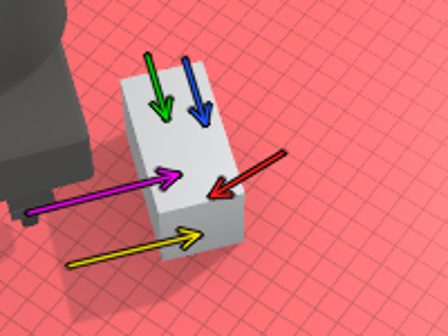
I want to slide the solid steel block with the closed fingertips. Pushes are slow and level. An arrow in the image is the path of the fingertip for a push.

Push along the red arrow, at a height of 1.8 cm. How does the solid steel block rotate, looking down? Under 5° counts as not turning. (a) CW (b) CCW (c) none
a

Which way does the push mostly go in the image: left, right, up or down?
left
